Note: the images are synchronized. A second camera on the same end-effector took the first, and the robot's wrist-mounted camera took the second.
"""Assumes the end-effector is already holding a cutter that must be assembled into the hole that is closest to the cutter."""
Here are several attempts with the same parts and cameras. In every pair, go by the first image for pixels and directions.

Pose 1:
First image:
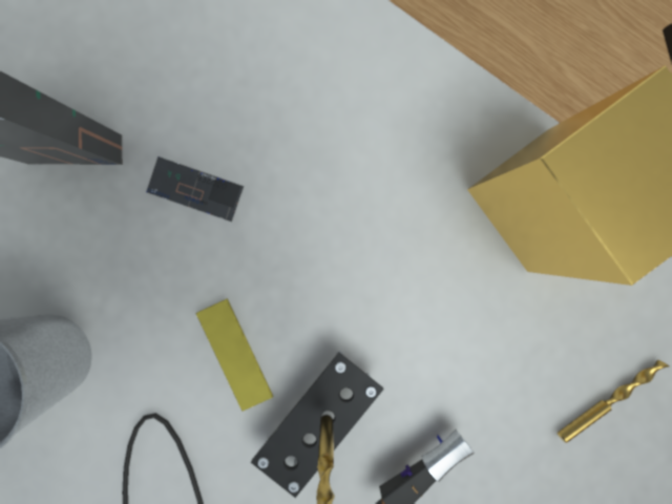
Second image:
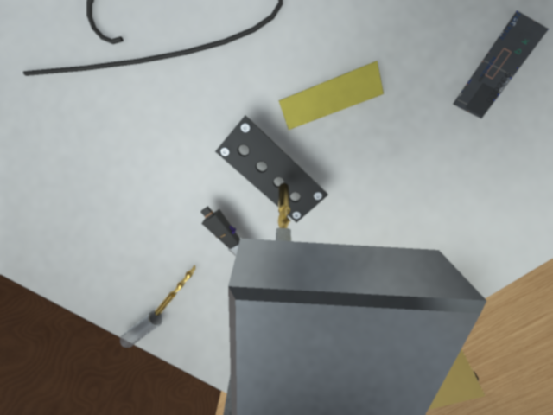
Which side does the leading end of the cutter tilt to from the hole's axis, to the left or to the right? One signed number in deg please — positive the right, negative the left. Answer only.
-0.9
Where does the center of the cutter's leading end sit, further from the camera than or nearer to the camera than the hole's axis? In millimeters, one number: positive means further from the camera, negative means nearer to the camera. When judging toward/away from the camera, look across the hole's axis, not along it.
-4.0
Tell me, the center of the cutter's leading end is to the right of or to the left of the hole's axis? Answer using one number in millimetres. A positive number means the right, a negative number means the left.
-0.7
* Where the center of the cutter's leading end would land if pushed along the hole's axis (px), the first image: (327, 410)

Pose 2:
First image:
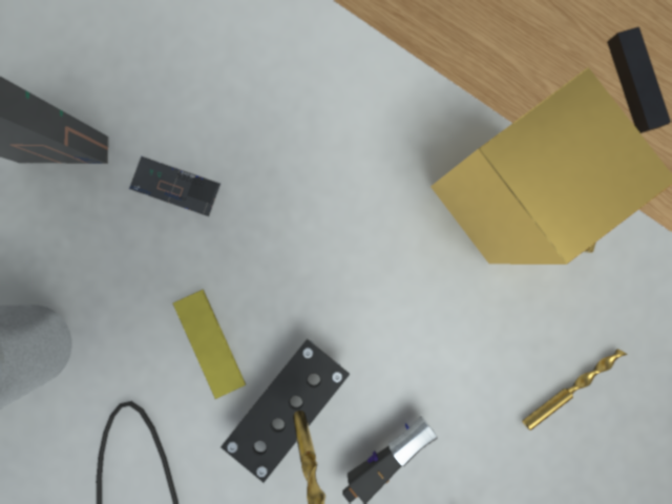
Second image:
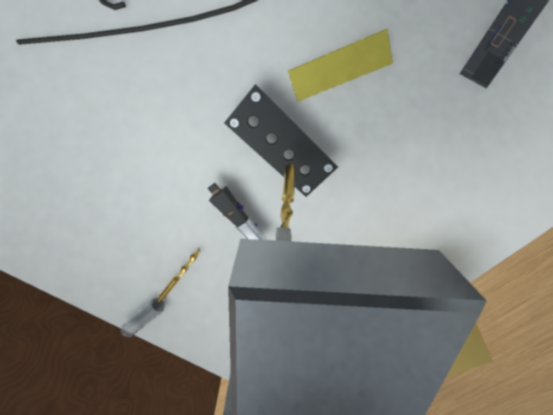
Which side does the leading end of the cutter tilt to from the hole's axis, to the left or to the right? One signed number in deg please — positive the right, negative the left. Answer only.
-12.9
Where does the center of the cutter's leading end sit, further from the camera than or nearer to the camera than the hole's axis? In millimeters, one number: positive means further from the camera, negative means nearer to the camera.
-1.8
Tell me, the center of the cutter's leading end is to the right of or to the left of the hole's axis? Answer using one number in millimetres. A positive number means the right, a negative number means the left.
+3.8
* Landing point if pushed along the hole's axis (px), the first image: (302, 401)

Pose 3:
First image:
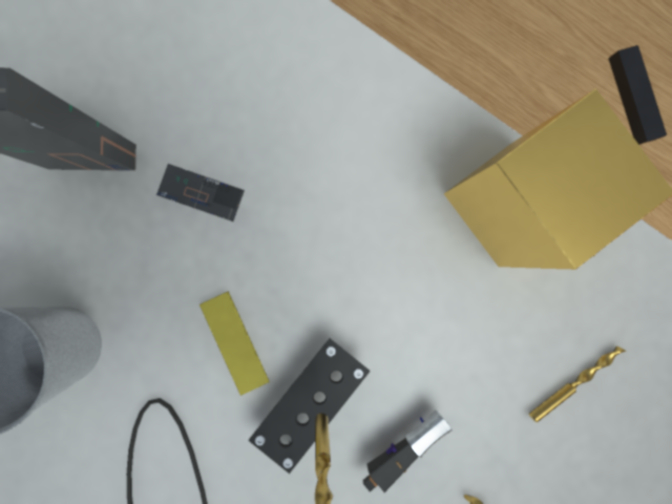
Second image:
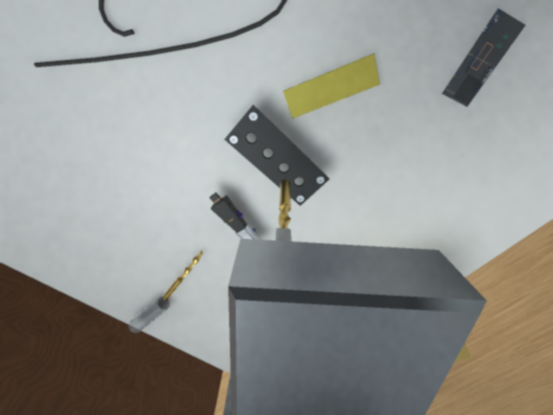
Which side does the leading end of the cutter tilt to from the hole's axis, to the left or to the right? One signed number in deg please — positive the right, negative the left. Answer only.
-2.2
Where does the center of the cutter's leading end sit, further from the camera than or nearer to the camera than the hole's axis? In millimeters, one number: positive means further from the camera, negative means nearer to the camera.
-1.0
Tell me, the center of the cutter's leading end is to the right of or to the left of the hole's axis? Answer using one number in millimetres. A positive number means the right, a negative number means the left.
+1.9
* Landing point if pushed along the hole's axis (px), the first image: (322, 396)

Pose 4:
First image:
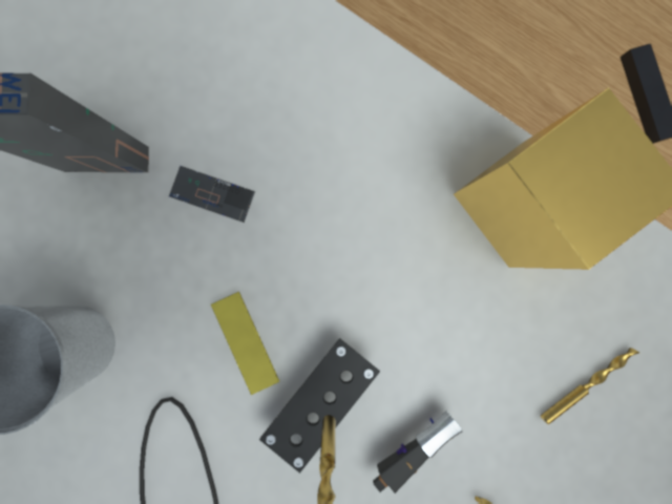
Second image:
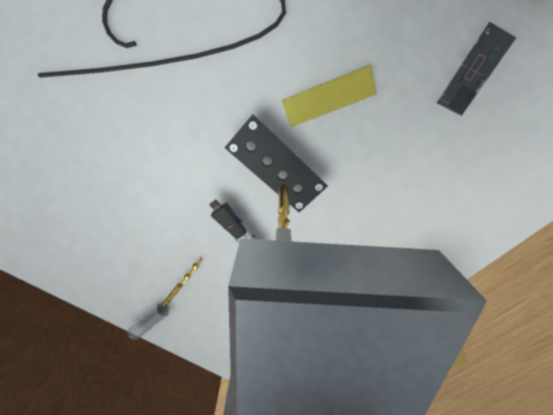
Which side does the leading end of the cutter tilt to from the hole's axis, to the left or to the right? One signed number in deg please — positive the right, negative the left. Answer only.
0.0
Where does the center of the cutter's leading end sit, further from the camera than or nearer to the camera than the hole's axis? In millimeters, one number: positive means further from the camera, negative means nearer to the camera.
0.0
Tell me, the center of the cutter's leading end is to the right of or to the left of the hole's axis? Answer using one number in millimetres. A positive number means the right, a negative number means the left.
0.0
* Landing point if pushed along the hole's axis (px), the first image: (329, 398)
